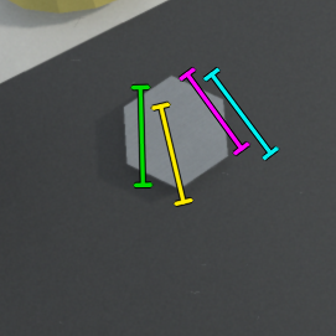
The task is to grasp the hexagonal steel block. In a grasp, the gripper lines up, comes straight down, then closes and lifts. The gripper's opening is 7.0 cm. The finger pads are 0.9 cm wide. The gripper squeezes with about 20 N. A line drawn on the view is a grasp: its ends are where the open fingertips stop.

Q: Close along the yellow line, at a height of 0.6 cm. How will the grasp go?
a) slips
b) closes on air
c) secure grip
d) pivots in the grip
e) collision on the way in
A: e
